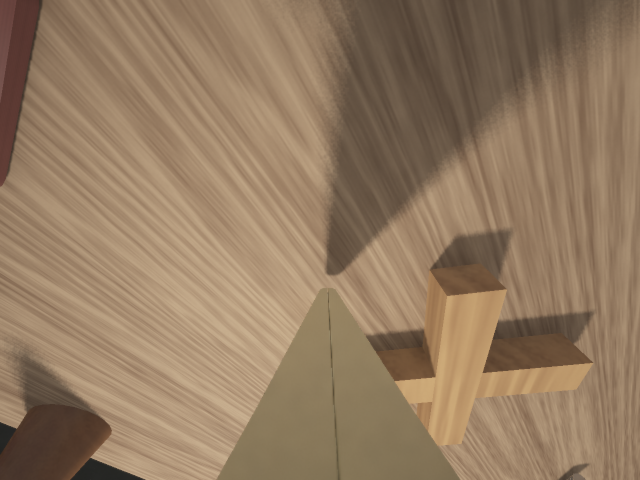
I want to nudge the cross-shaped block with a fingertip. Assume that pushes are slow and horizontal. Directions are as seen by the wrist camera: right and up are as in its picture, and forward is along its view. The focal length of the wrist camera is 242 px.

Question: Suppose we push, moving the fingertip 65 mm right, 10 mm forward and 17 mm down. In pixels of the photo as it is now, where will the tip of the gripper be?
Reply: [472, 324]

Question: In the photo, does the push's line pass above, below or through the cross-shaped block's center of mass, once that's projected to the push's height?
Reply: Above it

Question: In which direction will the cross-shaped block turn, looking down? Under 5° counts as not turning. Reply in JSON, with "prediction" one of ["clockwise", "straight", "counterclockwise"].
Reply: {"prediction": "clockwise"}
